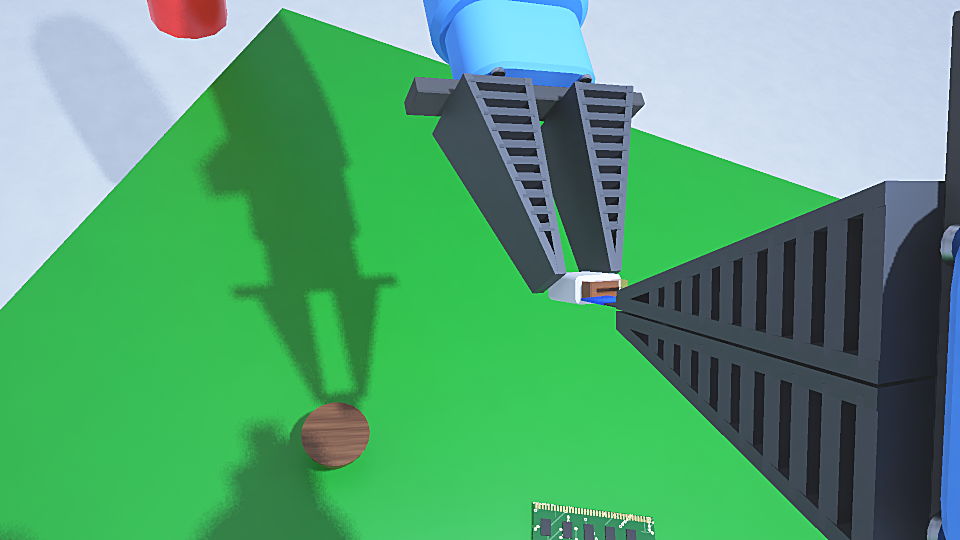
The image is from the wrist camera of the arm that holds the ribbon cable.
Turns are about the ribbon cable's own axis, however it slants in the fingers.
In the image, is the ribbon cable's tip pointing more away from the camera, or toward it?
away
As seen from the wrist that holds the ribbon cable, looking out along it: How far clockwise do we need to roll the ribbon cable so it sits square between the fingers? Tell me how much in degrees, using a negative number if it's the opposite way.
1
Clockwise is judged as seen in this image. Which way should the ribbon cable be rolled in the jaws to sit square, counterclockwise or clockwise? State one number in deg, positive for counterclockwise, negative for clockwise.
-1
